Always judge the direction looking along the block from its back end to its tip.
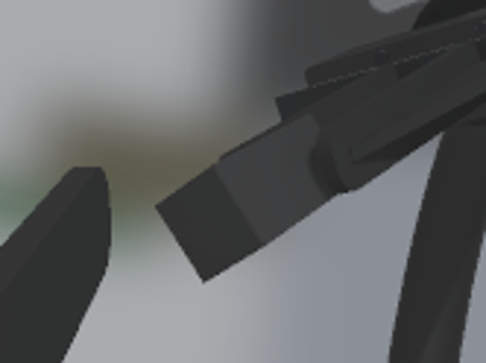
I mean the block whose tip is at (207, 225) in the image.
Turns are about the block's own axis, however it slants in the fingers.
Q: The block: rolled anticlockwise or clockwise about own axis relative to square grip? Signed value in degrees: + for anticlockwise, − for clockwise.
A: -17
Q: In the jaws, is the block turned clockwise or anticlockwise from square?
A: Clockwise
